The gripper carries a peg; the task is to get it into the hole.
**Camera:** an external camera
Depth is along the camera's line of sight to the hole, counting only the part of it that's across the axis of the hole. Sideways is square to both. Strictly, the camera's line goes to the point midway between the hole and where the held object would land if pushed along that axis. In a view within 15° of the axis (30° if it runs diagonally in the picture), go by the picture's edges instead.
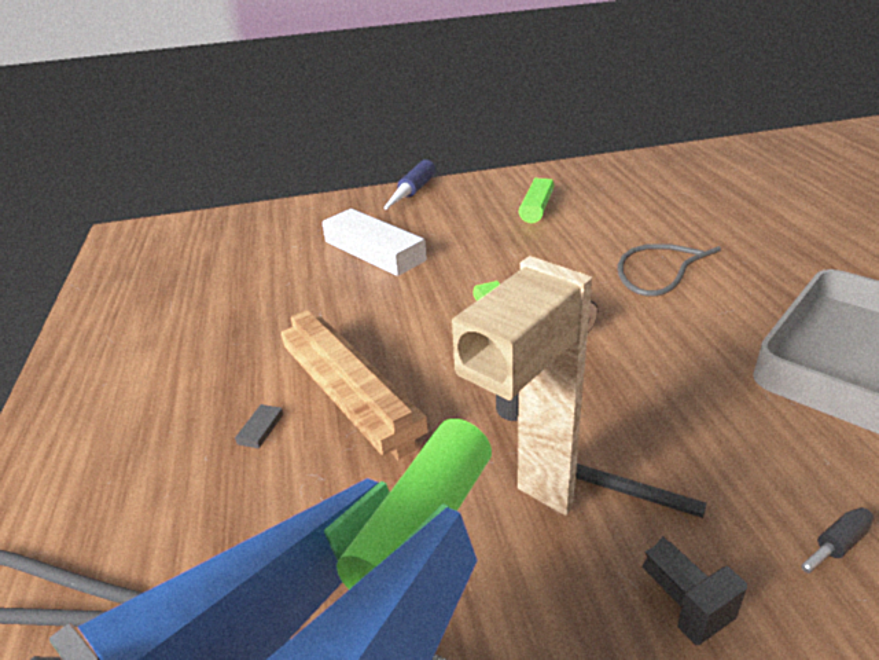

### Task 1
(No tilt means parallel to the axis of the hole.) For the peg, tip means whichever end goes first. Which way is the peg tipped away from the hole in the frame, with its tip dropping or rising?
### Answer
rising

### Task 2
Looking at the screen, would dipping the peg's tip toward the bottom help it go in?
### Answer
Yes

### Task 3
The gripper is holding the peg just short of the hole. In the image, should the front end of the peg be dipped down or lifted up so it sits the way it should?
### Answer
down

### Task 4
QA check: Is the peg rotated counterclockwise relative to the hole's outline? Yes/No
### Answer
Yes

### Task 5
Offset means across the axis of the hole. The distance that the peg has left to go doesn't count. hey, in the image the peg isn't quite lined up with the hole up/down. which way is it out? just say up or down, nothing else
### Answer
down

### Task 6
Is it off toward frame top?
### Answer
No

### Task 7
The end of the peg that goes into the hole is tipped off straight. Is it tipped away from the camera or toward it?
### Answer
away
